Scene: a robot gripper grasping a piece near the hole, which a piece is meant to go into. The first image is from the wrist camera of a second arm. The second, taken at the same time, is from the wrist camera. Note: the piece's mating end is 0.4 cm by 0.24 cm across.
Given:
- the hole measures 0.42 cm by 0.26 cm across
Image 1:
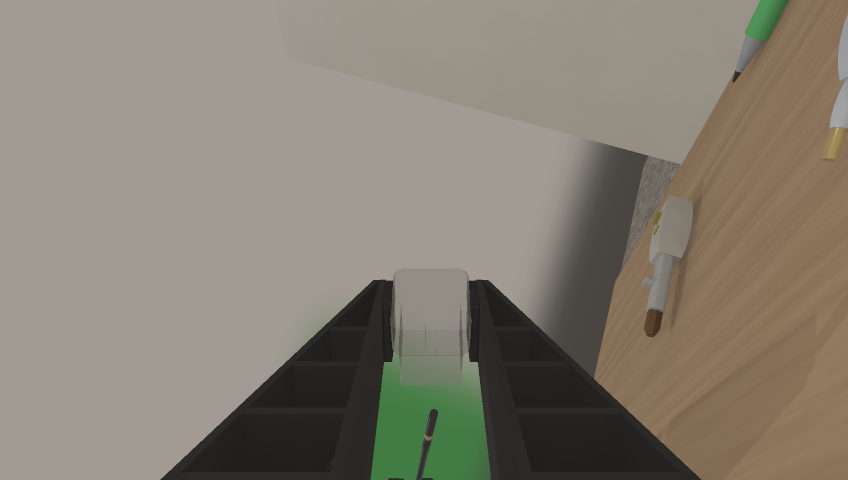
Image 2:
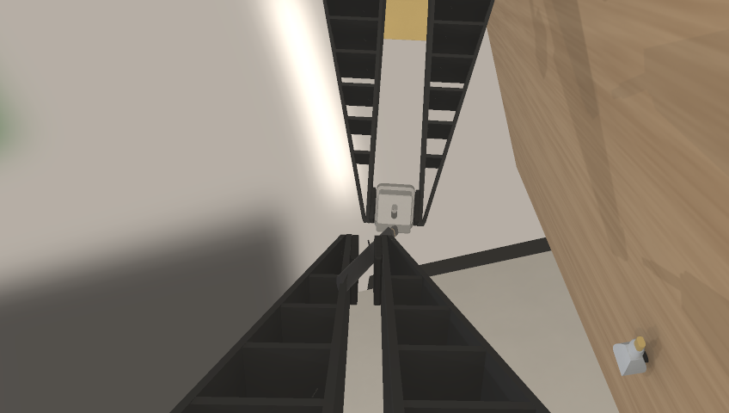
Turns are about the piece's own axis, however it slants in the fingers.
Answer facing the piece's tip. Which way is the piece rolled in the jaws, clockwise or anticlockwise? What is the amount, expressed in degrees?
13° clockwise
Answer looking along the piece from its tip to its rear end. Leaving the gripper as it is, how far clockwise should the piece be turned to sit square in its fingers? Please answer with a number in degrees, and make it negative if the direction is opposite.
-13
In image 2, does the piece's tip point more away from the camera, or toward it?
away
